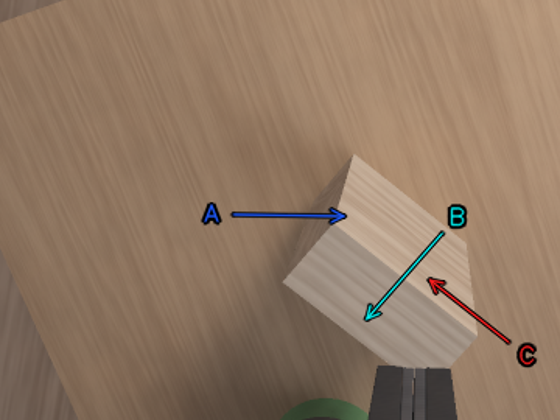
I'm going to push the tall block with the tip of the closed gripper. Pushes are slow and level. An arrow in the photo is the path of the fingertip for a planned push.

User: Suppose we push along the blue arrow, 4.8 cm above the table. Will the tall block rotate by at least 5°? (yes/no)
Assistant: yes
